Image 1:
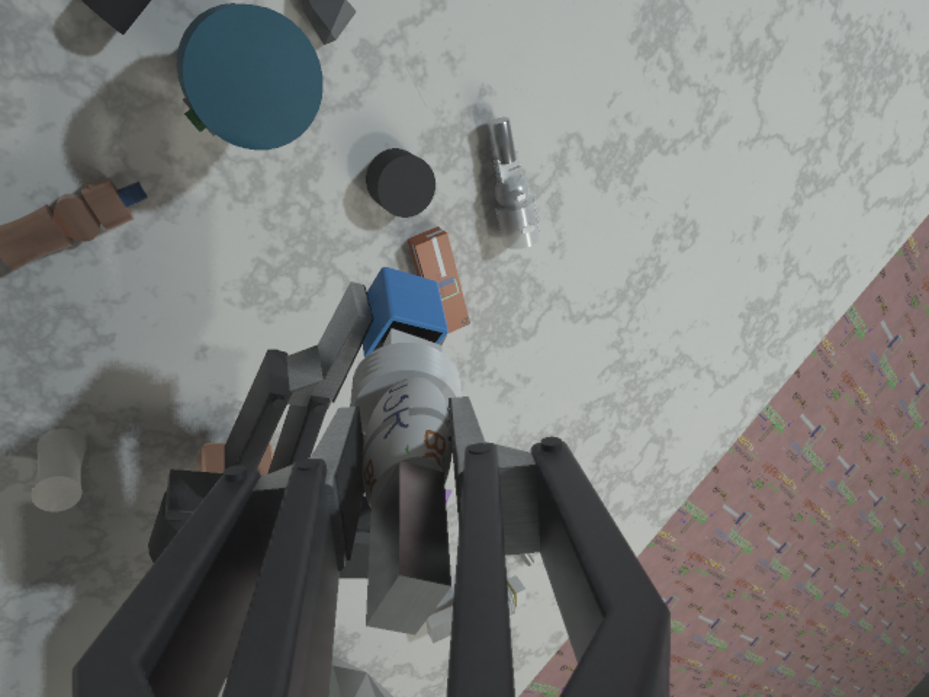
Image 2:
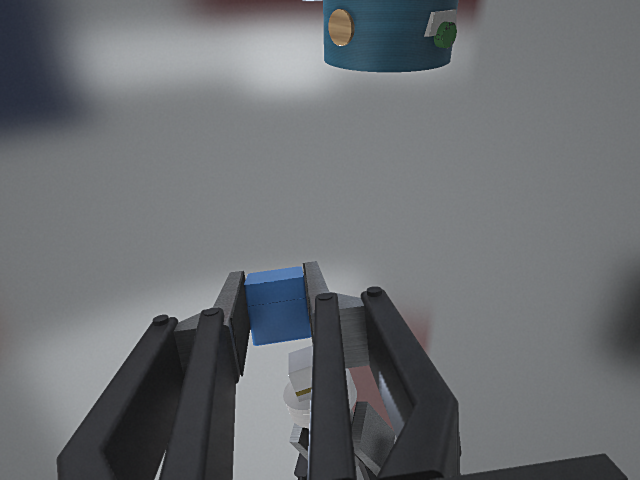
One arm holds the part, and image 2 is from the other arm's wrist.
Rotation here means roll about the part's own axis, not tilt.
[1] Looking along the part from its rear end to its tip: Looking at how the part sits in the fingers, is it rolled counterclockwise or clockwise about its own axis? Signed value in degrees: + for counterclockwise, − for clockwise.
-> -28.4
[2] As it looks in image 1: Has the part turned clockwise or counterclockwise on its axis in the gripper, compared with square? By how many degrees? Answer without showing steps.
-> 28.4° clockwise
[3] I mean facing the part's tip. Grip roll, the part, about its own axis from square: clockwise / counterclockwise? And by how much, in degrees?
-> 28.4° counterclockwise
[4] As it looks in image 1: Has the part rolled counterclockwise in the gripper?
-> no
